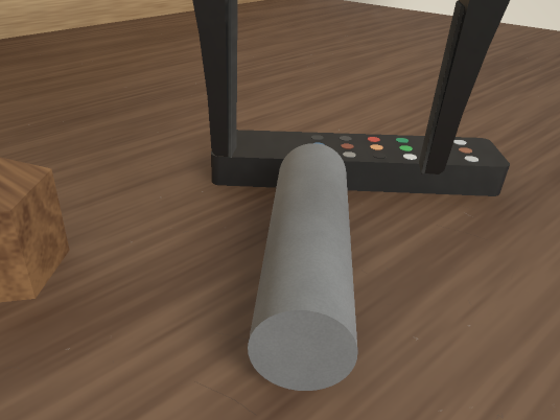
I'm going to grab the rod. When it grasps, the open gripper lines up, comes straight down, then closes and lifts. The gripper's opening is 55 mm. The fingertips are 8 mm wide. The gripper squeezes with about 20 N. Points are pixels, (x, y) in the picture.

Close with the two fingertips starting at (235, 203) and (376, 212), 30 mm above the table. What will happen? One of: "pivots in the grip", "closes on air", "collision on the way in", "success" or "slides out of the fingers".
slides out of the fingers
